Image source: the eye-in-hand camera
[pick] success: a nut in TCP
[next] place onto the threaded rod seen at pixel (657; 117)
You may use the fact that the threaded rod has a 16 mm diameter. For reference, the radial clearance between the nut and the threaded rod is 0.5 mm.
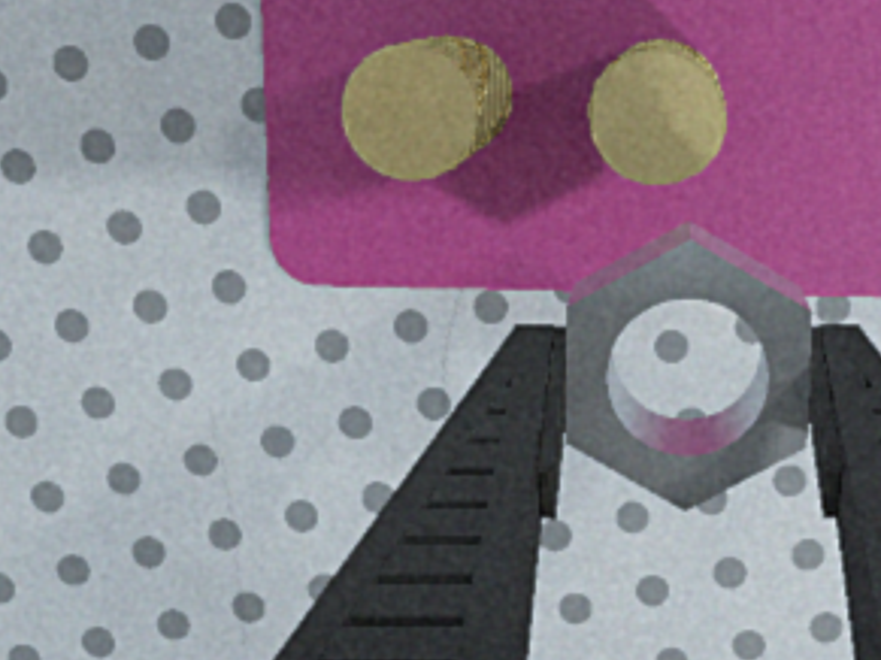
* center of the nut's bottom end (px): [686, 347]
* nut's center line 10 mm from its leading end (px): [687, 369]
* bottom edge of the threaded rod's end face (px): [657, 181]
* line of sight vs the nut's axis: 13.7°
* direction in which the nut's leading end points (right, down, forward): [0.00, -0.18, 0.98]
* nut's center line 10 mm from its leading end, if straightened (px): [686, 370]
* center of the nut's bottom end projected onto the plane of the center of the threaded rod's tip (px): [686, 343]
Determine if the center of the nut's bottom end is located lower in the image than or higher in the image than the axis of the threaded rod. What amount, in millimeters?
lower, 26 mm
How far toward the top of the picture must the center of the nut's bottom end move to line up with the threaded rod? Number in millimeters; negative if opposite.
+26
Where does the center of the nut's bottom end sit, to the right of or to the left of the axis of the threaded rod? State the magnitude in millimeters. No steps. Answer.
right, 3 mm
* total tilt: 0.9°
